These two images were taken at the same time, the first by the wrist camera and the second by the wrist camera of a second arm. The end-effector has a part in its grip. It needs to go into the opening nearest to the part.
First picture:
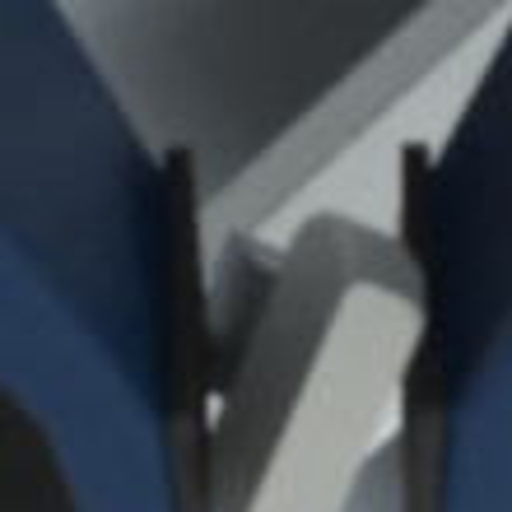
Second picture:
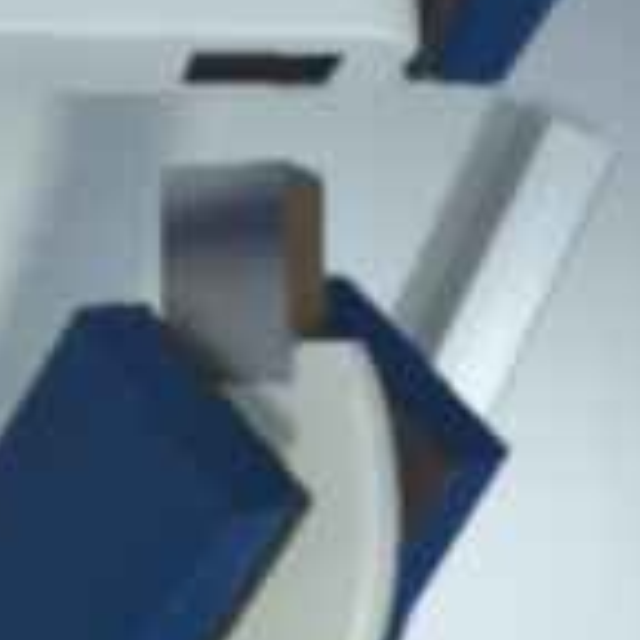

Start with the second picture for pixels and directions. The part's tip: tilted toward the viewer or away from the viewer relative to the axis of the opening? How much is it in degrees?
Toward, 3°
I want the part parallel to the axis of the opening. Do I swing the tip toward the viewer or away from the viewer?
Away
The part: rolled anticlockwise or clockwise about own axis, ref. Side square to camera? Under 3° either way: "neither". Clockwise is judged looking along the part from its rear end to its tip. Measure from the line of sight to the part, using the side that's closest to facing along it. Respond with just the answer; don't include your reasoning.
Anticlockwise
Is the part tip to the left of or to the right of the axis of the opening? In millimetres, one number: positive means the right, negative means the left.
-1
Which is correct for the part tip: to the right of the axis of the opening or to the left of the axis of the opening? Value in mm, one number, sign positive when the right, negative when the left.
-1
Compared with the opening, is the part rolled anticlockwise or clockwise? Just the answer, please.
Anticlockwise
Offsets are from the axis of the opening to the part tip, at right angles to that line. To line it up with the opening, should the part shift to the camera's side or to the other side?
the camera's side
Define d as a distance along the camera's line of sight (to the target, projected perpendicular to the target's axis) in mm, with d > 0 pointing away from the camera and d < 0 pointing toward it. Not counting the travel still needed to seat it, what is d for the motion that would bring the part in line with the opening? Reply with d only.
-5
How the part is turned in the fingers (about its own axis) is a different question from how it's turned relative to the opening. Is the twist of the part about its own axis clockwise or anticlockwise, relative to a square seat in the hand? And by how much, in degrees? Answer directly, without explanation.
Clockwise, 26°
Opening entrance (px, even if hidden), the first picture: (287, 351)
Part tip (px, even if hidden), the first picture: (263, 310)
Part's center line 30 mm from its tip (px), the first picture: (318, 395)
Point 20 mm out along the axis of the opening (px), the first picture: (335, 411)
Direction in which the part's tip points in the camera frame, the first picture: [-0.16, -0.39, 0.91]
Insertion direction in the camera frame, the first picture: [-0.21, -0.40, 0.89]
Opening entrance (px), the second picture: (260, 69)
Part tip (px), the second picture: (242, 169)
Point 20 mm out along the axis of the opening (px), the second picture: (261, 339)
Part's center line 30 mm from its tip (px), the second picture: (249, 568)
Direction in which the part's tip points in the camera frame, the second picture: [-0.01, -1.00, 0.07]
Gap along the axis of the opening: 7 mm
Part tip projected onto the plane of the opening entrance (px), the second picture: (242, 85)
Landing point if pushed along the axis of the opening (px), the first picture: (249, 294)
